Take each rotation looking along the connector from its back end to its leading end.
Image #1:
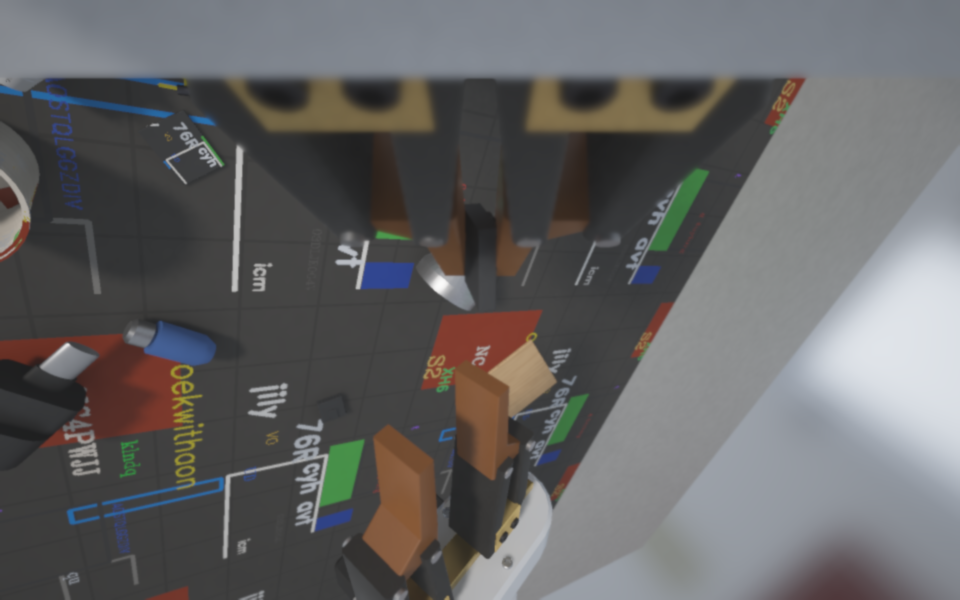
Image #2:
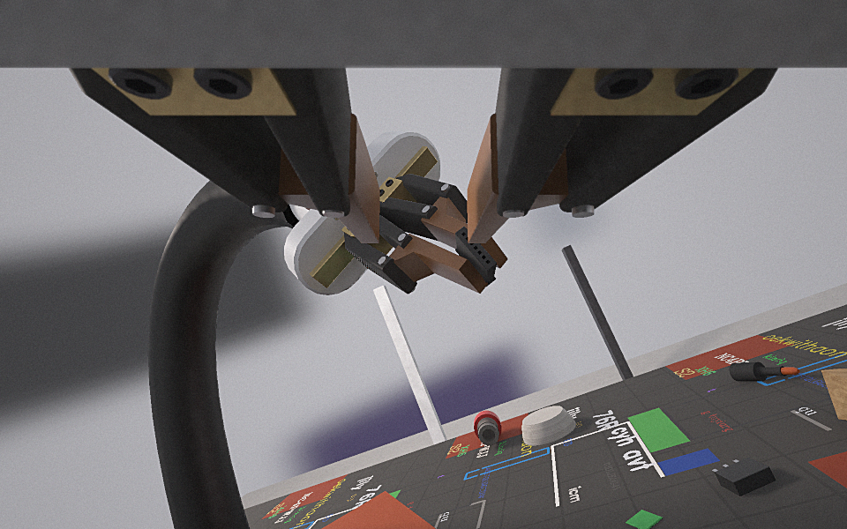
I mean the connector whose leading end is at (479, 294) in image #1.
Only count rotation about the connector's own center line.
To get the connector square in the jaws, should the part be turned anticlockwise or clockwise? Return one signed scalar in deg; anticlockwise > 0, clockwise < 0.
-13

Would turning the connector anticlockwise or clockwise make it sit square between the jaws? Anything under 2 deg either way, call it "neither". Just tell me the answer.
clockwise

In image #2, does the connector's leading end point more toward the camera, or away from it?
toward
